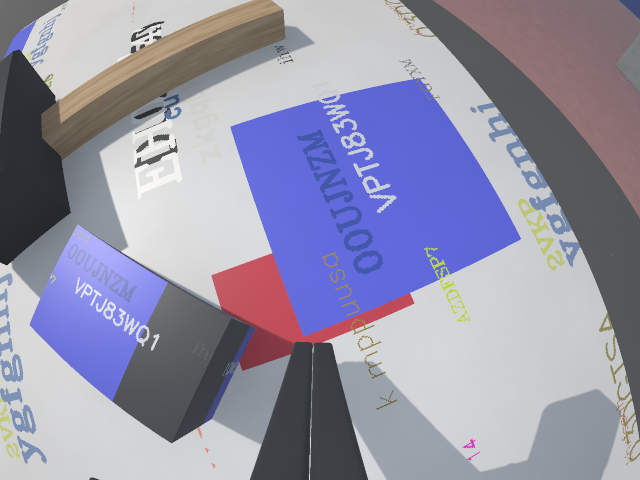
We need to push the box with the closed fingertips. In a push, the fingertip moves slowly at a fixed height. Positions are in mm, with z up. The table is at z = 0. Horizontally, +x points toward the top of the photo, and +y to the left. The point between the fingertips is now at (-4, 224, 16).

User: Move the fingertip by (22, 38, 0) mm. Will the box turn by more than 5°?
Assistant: Yes.
